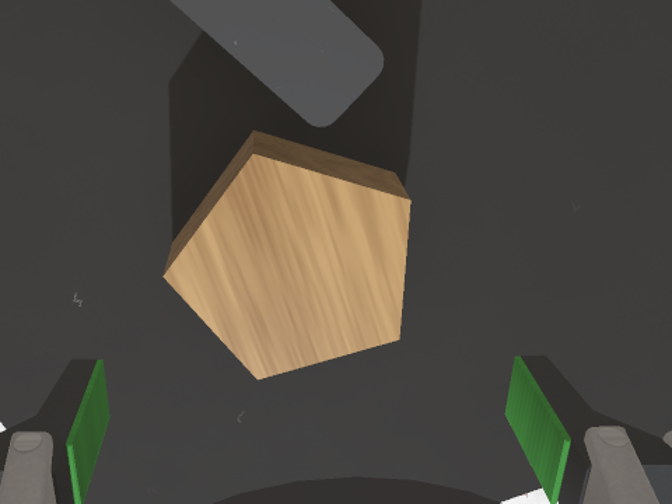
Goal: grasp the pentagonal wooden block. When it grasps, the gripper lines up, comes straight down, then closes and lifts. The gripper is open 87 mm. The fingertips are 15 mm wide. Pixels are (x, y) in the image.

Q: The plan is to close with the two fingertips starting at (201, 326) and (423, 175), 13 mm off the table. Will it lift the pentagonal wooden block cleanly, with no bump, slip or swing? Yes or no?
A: Yes
